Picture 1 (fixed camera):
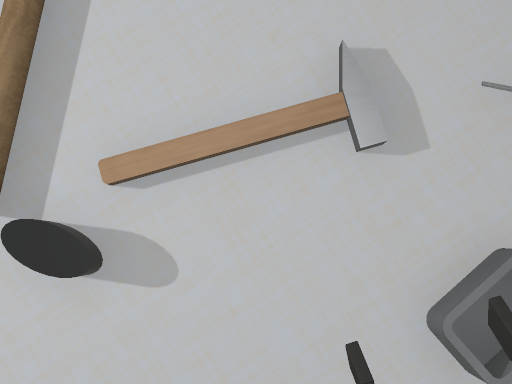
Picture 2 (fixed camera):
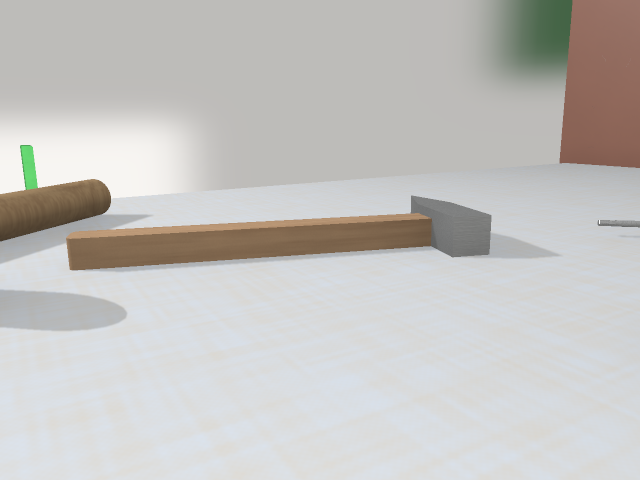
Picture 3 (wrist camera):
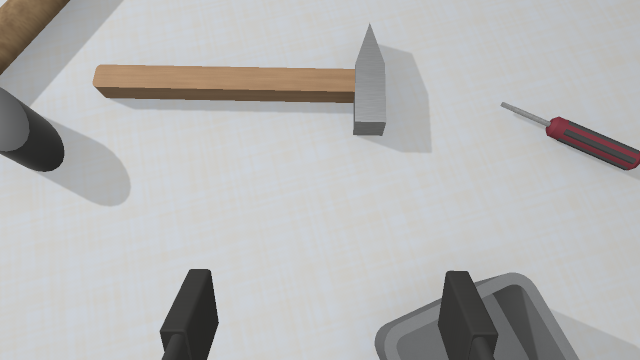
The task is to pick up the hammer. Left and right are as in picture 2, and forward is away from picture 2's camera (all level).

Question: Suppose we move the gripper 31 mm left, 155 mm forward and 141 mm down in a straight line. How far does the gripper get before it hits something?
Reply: About 192 mm
